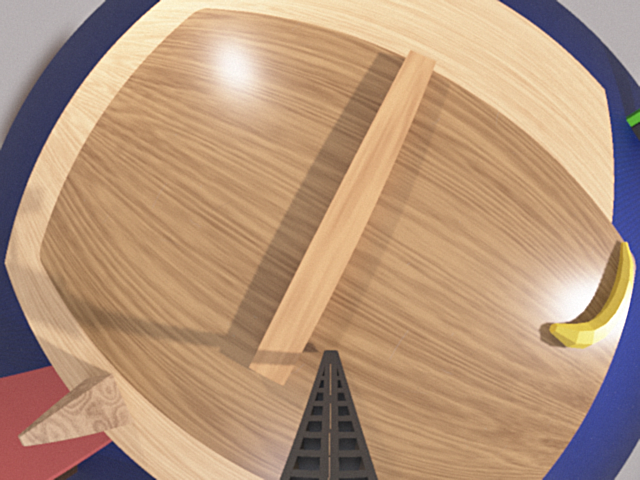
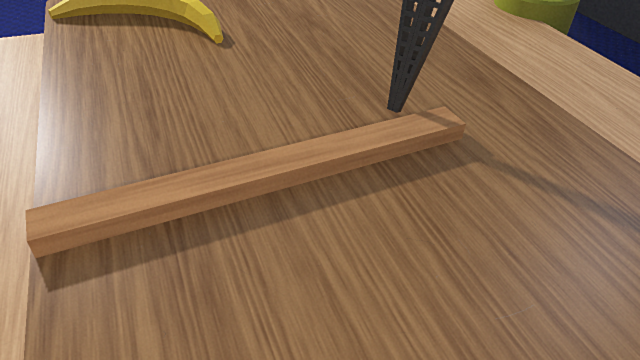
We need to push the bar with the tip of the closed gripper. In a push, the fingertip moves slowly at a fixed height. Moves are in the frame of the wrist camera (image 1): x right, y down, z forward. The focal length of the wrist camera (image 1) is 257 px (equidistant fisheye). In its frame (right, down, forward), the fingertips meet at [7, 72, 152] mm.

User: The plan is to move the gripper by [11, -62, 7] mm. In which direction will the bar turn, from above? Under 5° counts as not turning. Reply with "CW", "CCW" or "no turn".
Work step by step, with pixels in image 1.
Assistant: The push goes from [330, 354] to [348, 256].
In image 1, it goes mostly up.
The center of mass is at [362, 185].
The push's line passes through the center of mass.
Pushing up, through the center of mass, slides it with almost no turn.
Answer: no turn

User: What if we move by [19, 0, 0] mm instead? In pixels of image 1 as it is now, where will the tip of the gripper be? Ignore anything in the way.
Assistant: [360, 353]

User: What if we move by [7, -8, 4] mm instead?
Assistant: [341, 340]
